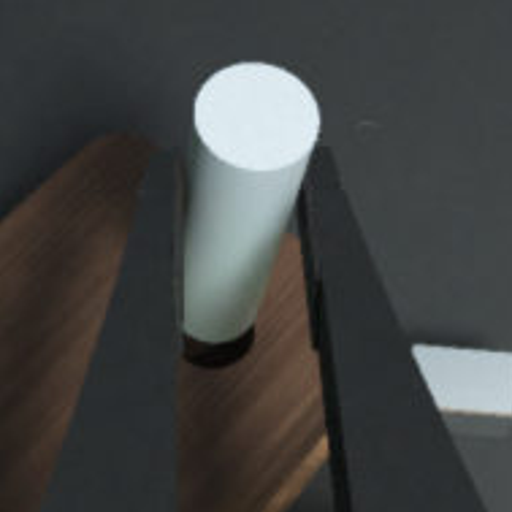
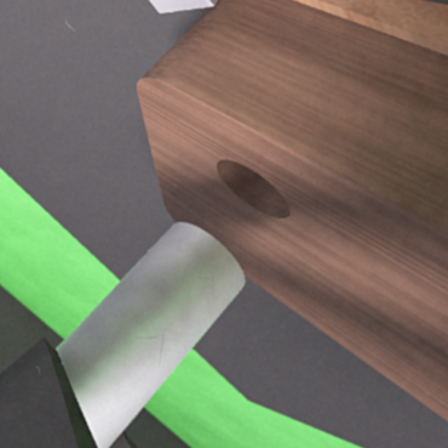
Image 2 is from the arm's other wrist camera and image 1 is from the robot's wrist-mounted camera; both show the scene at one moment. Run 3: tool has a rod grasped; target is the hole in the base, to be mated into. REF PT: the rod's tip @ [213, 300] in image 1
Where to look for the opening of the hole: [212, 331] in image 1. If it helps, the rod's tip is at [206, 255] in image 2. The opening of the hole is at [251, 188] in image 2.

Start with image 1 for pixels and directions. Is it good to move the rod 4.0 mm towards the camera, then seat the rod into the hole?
Not yet. That move goes the wrong way. Swing the rod's tail end 6° left and 7° away from the camera, pivoting on its tip. Shift the rod 4.0 mm away from the camera. Then guide it straight in.
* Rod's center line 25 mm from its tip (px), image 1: [225, 250]
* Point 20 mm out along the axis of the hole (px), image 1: [210, 288]
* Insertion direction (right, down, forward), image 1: [0.01, 0.69, 0.72]
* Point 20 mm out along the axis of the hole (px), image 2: [202, 247]
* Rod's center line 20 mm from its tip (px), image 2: [152, 316]
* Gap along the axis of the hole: 22.0 mm
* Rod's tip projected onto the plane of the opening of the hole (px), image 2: [262, 189]
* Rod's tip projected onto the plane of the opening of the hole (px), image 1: [215, 347]
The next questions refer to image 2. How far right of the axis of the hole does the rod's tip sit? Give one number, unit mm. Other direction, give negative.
1.7
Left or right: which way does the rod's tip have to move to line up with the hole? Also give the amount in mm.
1.7 mm left
